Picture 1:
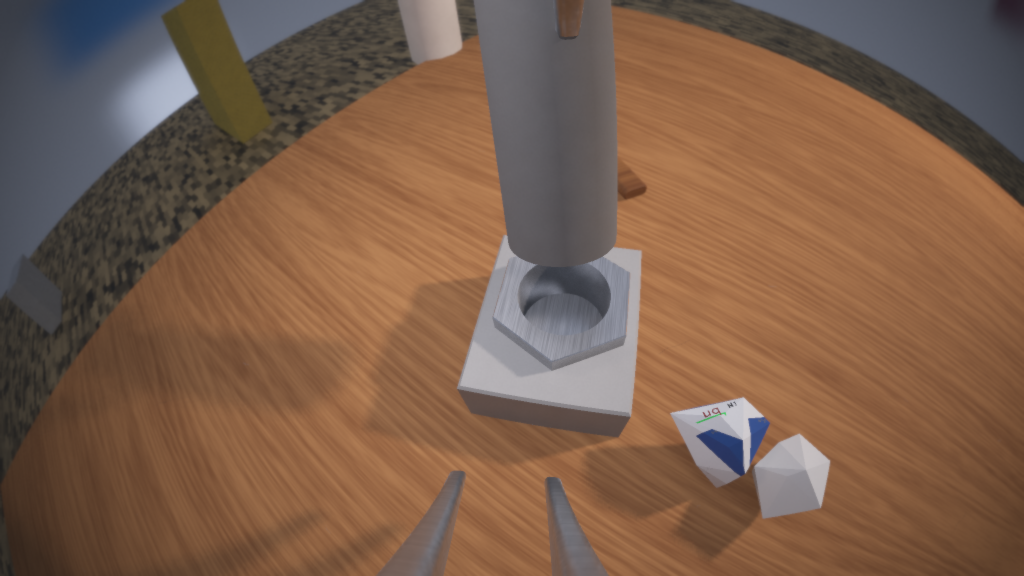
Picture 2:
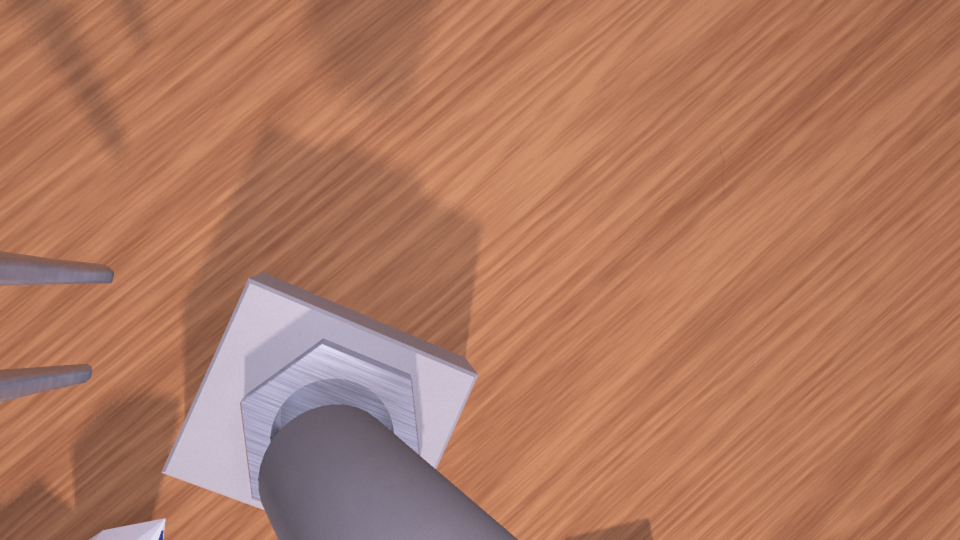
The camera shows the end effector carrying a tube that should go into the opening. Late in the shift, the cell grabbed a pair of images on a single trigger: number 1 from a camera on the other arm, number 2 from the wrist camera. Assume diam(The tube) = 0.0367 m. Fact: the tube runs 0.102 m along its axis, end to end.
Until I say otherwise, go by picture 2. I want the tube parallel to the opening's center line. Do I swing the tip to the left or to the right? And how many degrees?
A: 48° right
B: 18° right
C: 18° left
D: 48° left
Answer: B
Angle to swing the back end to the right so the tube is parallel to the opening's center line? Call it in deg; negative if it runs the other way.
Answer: -18
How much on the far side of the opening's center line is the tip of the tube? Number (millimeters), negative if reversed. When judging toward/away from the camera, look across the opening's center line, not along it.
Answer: -1.1
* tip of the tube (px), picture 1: [562, 236]
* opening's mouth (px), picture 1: [564, 294]
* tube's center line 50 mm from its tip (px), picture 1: [551, 87]
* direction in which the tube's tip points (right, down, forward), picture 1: [0.12, 0.79, 0.60]
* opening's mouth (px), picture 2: [332, 438]
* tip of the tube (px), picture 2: [329, 472]
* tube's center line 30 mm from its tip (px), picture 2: [364, 517]
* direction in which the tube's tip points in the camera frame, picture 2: [-0.45, -0.09, 0.89]
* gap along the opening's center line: 33.9 mm
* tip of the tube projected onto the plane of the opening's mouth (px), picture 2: [335, 435]
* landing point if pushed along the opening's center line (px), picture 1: [561, 293]
